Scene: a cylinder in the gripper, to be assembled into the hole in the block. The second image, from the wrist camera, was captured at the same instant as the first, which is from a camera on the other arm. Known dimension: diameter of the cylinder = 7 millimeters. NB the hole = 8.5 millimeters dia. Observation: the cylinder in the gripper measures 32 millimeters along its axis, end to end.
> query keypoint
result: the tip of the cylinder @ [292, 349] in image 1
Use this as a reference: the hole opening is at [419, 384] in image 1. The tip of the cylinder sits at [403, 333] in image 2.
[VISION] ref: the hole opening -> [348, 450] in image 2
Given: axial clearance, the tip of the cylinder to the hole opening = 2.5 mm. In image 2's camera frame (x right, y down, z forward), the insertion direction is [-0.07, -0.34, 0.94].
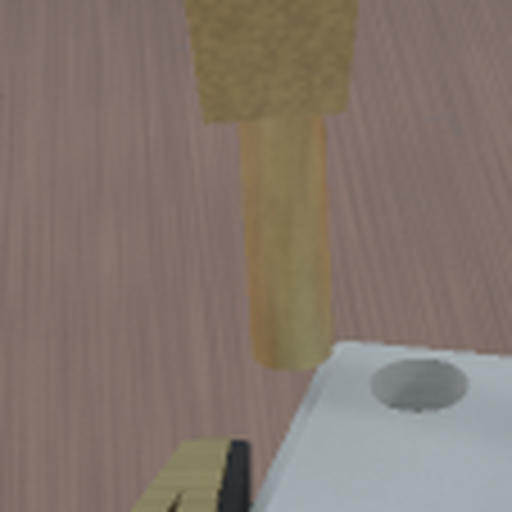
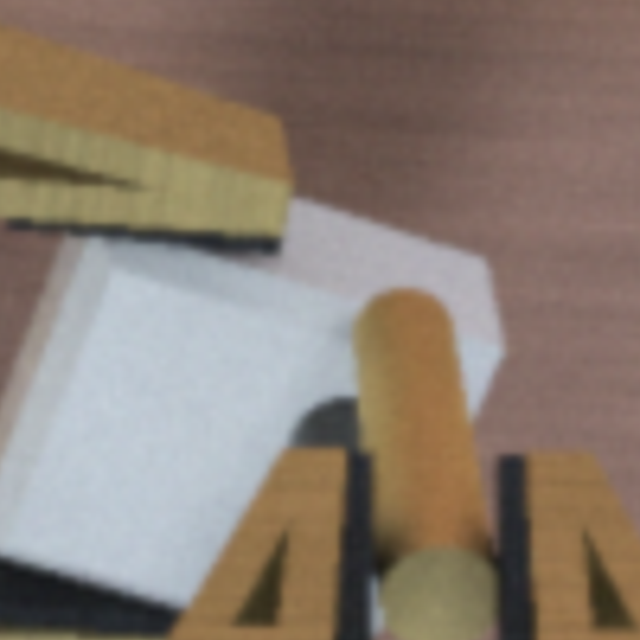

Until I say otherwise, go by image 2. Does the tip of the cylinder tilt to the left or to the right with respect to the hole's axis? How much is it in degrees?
0°
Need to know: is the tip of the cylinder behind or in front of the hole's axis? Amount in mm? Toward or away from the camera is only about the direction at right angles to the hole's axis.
in front, 9.9 mm
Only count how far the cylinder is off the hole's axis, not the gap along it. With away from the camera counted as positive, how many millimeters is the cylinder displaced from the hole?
-9.9 mm
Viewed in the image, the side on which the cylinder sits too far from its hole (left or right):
Right
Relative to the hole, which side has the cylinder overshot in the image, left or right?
Right
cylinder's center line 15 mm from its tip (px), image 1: [285, 193]
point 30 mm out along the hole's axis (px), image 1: [414, 60]
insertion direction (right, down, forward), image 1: [0.01, 0.91, 0.41]
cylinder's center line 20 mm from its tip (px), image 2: [424, 490]
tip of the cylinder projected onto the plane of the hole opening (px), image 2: [400, 316]
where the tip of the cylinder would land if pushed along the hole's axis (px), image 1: [293, 374]
